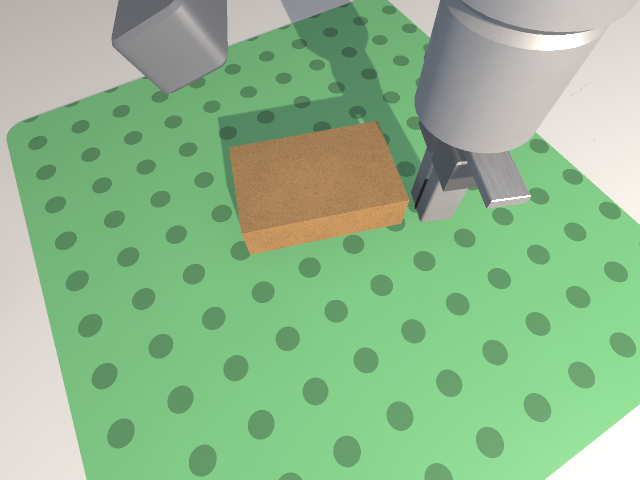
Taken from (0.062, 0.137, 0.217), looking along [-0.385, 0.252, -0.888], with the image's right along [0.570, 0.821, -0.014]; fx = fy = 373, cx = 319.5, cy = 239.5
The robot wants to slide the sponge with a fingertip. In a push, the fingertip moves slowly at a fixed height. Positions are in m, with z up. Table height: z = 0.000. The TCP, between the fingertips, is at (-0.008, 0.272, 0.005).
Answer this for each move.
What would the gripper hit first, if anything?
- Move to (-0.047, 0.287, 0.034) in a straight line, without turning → Nothing
